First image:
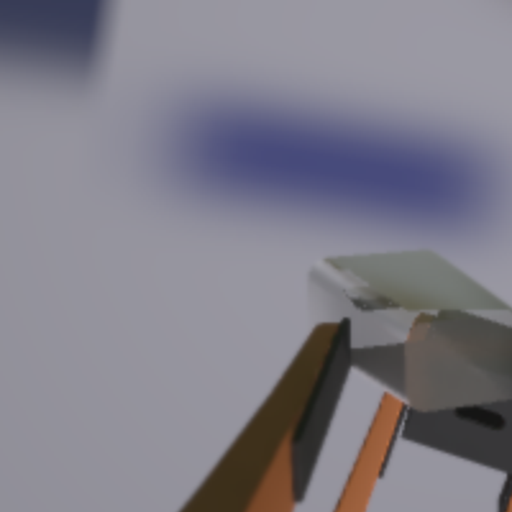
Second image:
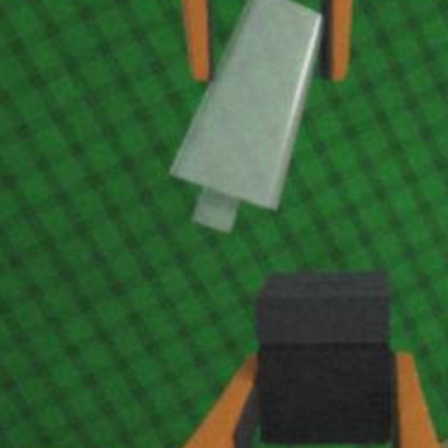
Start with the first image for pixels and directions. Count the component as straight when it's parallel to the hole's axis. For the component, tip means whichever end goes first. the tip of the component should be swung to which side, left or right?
right
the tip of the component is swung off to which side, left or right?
left
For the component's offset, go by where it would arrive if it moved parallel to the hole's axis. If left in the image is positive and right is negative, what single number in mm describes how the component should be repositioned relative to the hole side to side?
-20 mm
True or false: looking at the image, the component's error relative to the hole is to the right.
False
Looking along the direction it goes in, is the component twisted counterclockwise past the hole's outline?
Yes.
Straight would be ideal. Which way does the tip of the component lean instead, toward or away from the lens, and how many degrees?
Away from the lens, 11°
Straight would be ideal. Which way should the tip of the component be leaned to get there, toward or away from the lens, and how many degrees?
Toward the lens, 11°
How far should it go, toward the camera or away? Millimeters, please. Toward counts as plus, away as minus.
-16 mm
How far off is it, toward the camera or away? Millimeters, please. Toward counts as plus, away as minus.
+16 mm
